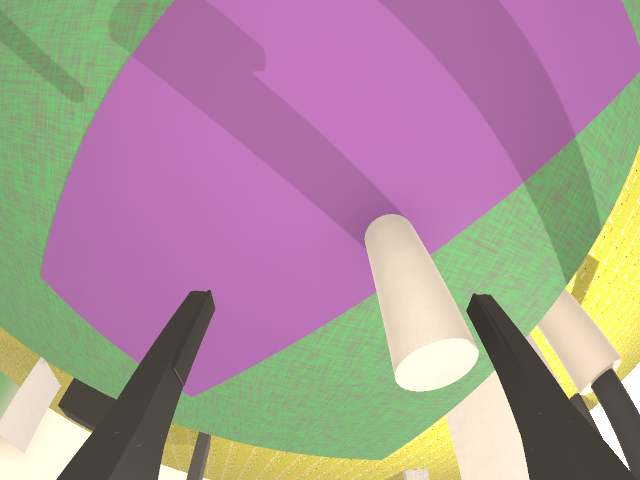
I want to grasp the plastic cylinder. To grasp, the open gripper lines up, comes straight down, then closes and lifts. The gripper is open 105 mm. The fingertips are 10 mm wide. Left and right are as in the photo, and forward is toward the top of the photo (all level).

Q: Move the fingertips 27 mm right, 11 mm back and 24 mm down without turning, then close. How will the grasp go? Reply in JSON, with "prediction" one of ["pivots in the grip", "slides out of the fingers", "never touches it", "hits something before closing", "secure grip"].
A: {"prediction": "secure grip"}

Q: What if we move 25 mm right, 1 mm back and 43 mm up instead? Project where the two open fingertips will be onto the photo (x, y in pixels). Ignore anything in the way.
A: (256, 403) and (561, 373)

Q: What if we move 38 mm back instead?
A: (231, 358) and (445, 359)

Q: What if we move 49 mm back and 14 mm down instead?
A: (241, 351) and (432, 352)

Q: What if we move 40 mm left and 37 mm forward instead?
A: (107, 217) and (389, 219)

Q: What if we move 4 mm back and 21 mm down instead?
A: (228, 277) and (450, 280)

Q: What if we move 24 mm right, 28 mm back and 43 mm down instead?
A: (287, 289) and (463, 289)

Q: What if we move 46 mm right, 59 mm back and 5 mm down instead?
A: (326, 379) and (498, 365)
